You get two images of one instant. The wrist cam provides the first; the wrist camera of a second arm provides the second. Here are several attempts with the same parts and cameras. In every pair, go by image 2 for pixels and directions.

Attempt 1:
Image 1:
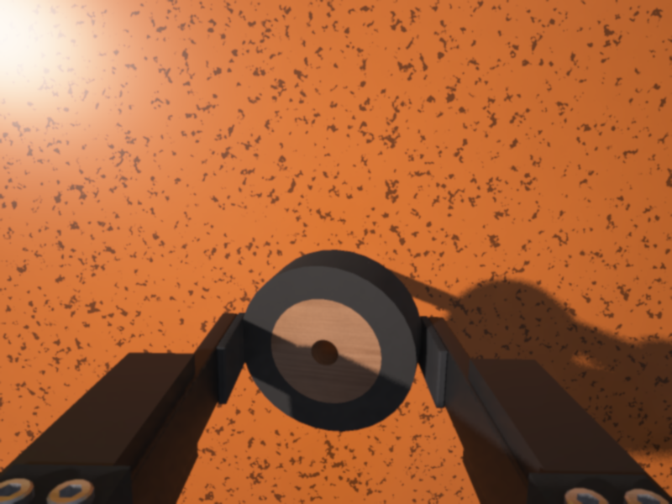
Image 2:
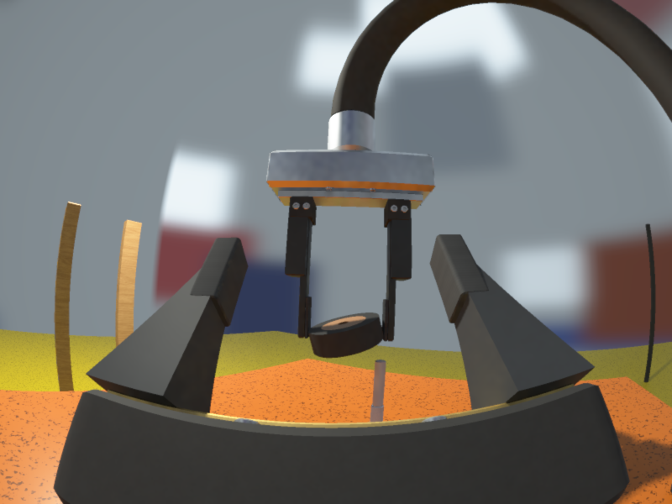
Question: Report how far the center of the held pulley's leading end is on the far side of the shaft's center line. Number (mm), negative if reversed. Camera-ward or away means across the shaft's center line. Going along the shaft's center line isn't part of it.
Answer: 7.5

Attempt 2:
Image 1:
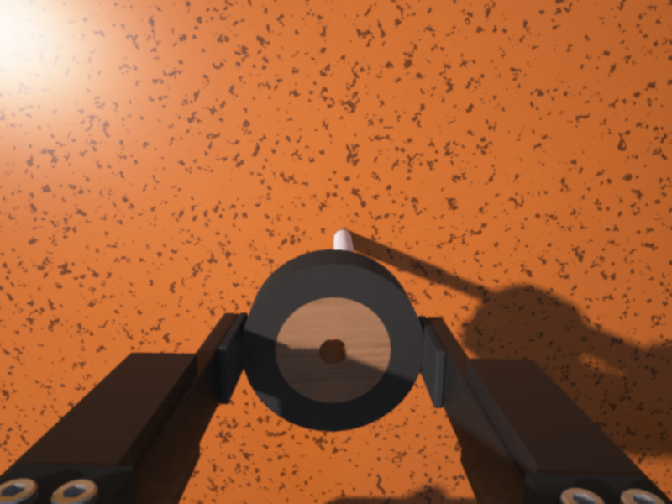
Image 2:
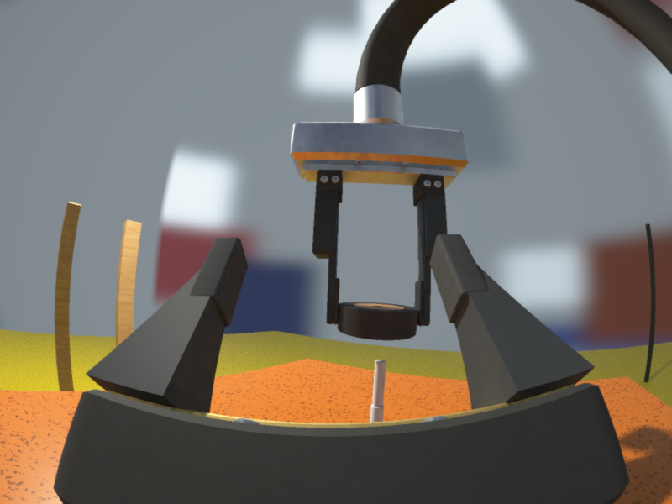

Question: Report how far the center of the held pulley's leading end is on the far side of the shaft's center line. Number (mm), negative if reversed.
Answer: -11.7
